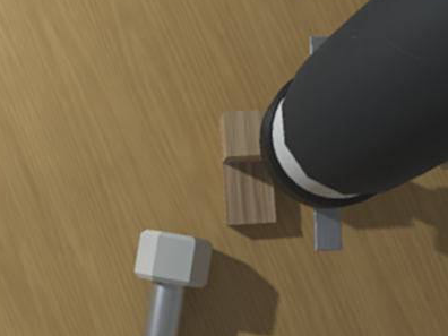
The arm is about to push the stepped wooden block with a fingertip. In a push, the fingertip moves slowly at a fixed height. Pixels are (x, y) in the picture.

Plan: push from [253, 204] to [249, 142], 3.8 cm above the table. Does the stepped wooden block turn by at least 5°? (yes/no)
no
